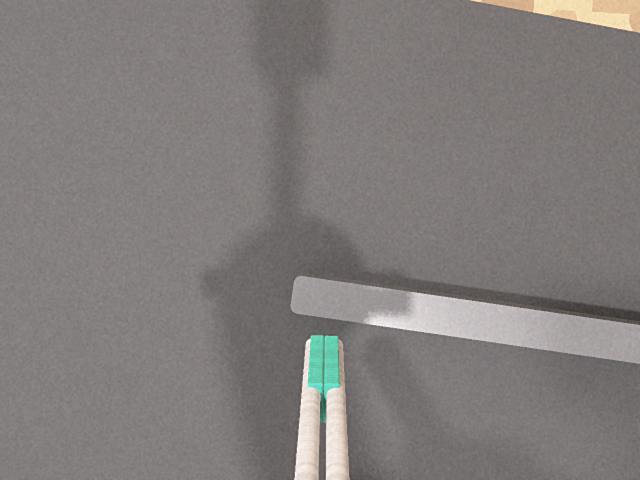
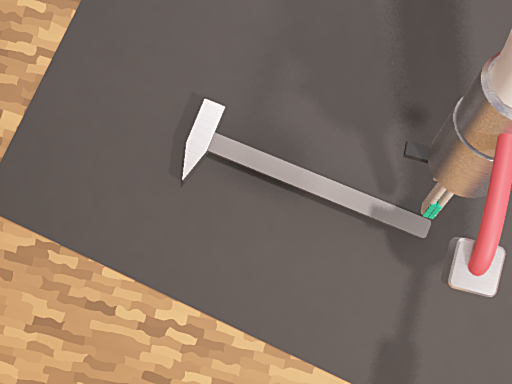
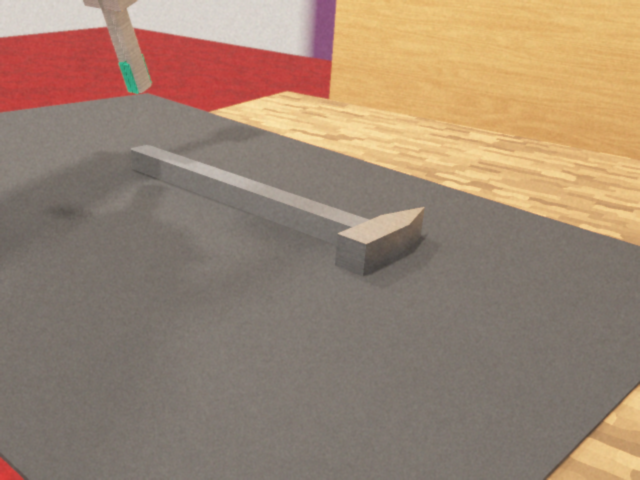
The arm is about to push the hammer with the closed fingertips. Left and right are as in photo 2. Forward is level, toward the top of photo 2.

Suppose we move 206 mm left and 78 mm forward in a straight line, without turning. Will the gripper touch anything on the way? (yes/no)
no
